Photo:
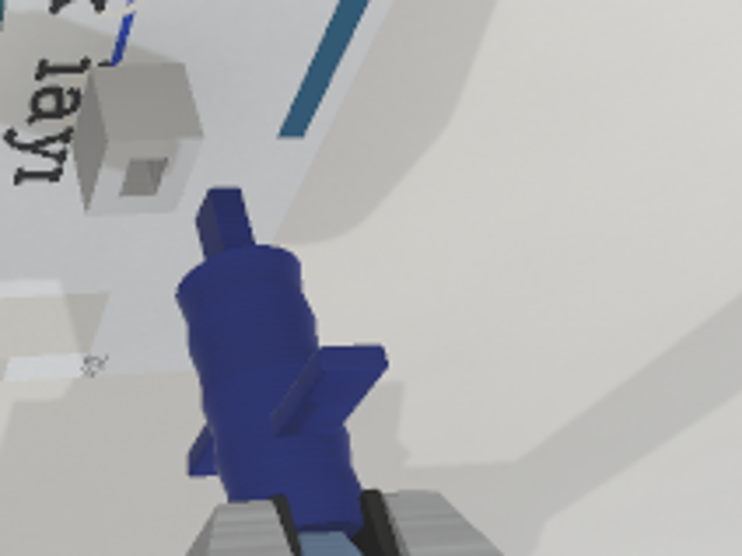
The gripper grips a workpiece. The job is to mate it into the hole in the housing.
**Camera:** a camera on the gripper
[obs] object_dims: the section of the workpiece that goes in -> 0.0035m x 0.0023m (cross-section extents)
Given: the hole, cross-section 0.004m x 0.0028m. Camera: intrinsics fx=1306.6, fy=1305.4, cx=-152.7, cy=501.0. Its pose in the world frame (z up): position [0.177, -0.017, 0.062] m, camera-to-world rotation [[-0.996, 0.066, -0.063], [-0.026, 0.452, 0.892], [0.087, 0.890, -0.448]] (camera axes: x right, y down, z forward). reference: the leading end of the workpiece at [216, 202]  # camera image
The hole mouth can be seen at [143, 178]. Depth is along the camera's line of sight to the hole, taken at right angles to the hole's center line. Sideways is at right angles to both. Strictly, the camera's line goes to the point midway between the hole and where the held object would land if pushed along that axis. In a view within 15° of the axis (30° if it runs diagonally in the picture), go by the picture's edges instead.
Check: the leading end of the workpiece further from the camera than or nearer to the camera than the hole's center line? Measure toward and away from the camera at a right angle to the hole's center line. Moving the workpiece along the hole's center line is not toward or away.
further
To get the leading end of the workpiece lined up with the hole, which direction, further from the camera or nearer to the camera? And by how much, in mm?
2 mm nearer
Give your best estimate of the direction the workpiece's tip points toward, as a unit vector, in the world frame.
[0.00, -0.02, -1.00]
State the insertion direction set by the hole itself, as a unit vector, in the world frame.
[0.00, 0.00, -1.00]
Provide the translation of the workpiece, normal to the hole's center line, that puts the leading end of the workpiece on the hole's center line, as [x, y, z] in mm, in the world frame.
[4.9, 0.0, 0.0]
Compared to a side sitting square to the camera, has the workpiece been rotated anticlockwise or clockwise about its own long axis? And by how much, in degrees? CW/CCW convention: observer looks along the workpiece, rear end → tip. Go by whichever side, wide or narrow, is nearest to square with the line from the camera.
25° clockwise
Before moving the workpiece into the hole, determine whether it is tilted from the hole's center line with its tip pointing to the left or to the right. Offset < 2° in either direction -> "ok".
ok
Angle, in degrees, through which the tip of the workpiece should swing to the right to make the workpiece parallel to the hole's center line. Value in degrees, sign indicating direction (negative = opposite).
-1
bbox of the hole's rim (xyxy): [118, 158, 168, 197]
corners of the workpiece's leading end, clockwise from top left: [208, 187], [240, 186], [224, 217], [194, 218]
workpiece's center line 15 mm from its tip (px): [262, 380]
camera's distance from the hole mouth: 10.1 cm
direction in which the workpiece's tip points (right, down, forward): [-0.09, -0.90, 0.43]
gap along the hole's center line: 3 mm
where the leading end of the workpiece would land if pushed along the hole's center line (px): [209, 174]
